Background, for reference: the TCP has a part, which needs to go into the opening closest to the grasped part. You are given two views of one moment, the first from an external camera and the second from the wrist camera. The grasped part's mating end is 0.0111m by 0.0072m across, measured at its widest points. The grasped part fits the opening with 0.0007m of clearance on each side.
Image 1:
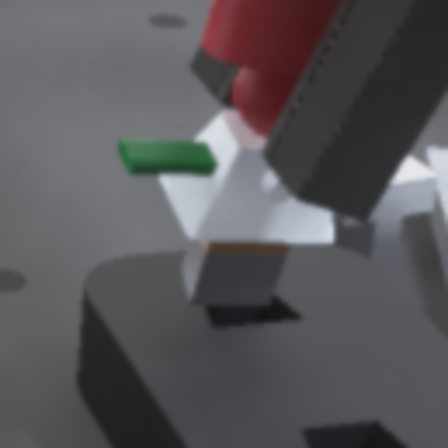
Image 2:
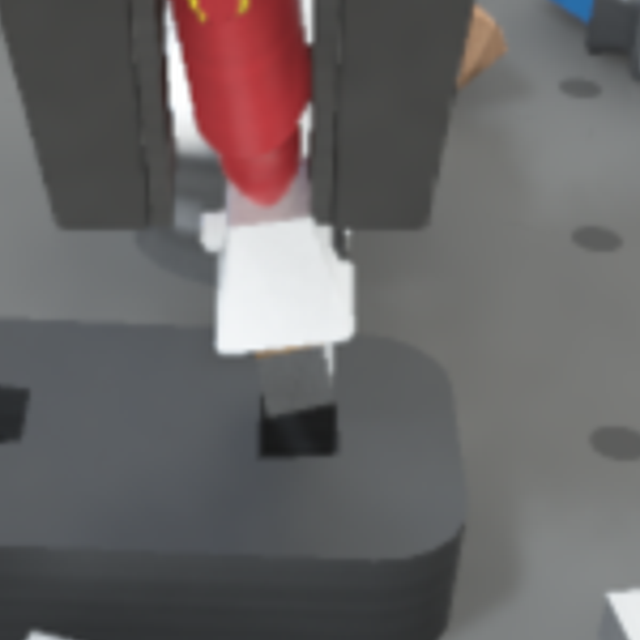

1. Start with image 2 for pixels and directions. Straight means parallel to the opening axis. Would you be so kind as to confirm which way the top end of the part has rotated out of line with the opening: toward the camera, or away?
Toward

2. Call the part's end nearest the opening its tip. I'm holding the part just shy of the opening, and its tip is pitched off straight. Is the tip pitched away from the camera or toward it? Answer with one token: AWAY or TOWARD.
AWAY

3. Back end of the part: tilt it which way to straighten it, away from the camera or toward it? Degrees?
Away from the camera, 6.6°

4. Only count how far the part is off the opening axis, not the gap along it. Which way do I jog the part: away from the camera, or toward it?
toward

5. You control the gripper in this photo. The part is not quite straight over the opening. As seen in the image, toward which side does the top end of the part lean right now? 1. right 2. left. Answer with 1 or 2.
2

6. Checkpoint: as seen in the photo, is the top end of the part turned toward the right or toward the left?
left

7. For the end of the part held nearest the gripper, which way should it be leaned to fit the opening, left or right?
right
